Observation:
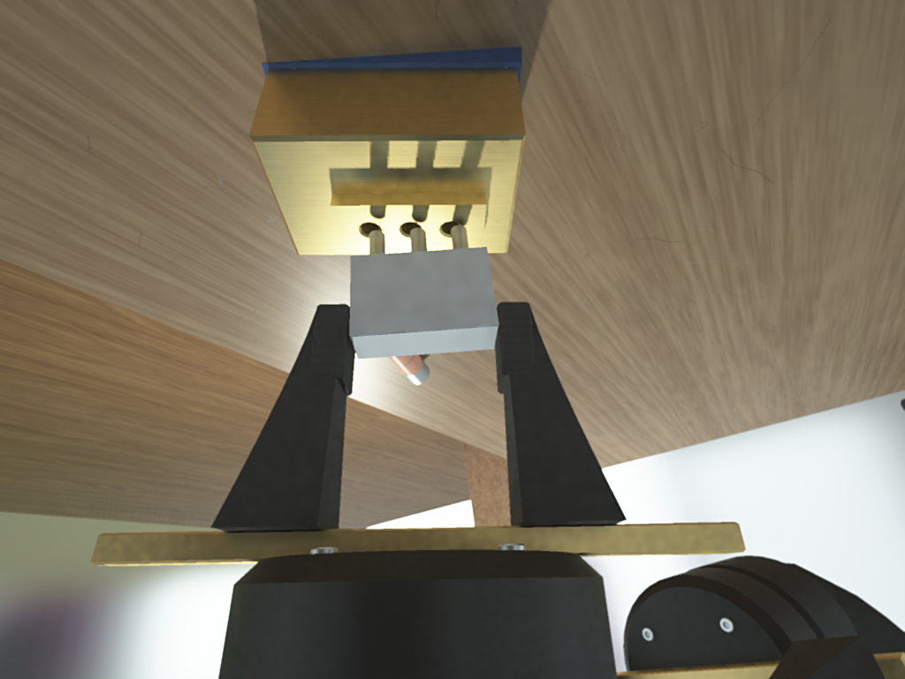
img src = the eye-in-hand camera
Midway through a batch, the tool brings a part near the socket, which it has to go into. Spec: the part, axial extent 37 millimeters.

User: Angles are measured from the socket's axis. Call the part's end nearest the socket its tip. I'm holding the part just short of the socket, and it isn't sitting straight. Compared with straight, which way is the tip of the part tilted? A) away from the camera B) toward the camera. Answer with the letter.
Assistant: B
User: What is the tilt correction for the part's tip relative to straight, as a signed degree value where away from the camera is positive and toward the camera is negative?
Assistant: +2°
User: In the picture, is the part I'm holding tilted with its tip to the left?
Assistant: Yes
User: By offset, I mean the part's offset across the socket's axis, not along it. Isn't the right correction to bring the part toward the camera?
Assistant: No
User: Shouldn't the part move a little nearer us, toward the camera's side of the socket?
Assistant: No
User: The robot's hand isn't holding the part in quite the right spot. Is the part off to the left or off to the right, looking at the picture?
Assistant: It's off to the right.
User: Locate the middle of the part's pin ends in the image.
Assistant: (418,233)
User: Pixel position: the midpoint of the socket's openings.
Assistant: (410,230)
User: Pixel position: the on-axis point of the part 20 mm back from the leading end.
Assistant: (422,289)
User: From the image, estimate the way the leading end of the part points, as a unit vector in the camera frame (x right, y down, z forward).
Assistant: [-0.09, -0.88, 0.47]
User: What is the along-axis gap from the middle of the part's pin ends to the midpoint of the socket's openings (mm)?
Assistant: 2.3
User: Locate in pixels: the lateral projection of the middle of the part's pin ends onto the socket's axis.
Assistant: (410,235)
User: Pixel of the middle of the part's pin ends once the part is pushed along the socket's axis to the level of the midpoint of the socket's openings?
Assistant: (418,227)
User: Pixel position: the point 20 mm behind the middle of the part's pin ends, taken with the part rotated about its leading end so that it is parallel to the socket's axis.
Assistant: (416,288)
